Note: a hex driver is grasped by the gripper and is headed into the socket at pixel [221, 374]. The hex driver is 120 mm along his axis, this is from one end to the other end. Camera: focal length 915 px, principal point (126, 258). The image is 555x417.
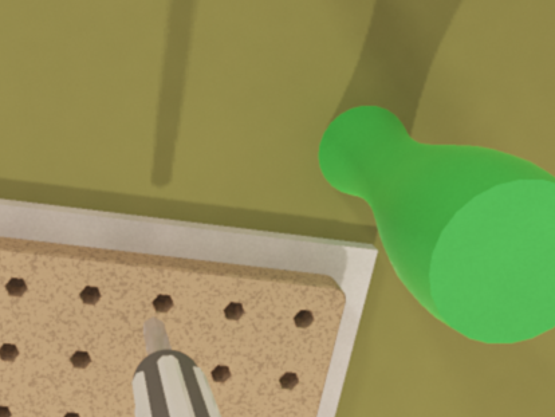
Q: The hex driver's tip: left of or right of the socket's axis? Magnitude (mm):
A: Left, 14.3 mm

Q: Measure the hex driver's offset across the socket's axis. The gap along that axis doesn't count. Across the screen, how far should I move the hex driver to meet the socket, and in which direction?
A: 14.3 mm to the right

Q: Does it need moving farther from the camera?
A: Yes.

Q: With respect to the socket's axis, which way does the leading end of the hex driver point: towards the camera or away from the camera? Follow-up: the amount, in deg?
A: Away, 9°

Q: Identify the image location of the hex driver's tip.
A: (153, 326)

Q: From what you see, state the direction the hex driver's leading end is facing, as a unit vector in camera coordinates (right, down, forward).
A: [-0.04, -0.21, 0.98]

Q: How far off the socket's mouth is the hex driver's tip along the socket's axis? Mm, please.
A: 15.2 mm

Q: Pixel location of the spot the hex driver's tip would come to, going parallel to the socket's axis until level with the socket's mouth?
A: (147, 304)
